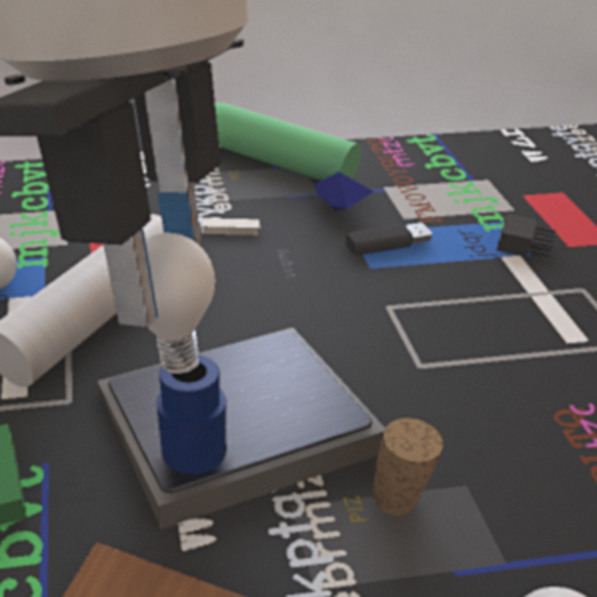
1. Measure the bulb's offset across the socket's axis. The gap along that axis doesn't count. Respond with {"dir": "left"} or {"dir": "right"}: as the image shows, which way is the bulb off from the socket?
{"dir": "left"}

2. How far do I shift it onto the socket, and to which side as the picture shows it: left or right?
2.7 mm to the right

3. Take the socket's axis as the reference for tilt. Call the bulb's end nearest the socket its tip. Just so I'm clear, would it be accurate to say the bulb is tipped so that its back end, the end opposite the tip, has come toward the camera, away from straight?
No

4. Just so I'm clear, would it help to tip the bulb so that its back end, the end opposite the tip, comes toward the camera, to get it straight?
Yes

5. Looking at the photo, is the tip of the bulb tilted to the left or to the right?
To the right.

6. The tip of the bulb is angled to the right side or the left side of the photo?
It is angled to the right side.

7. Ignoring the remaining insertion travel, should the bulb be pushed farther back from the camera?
Yes.

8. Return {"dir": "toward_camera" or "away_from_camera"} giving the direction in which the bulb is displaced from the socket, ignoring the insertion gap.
{"dir": "toward_camera"}

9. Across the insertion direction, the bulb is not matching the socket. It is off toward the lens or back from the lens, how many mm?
Toward the lens, 14.7 mm.
